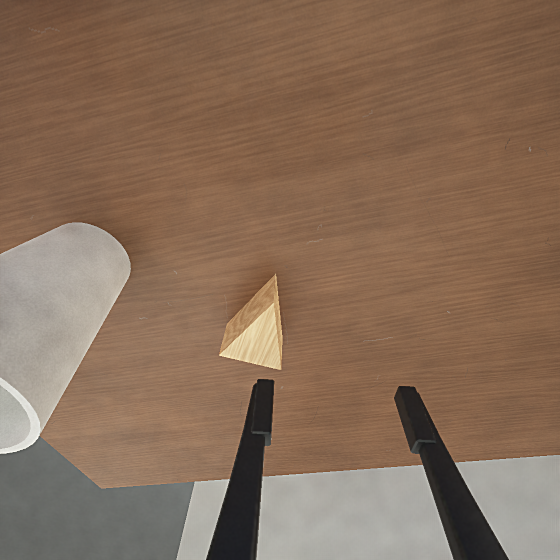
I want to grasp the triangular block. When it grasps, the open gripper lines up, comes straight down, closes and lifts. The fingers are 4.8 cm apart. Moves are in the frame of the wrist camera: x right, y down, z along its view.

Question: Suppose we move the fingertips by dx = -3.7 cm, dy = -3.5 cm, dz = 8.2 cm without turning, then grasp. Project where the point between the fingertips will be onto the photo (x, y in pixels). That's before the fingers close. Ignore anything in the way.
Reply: (256, 292)

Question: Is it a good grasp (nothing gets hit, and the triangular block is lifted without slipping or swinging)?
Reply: Yes
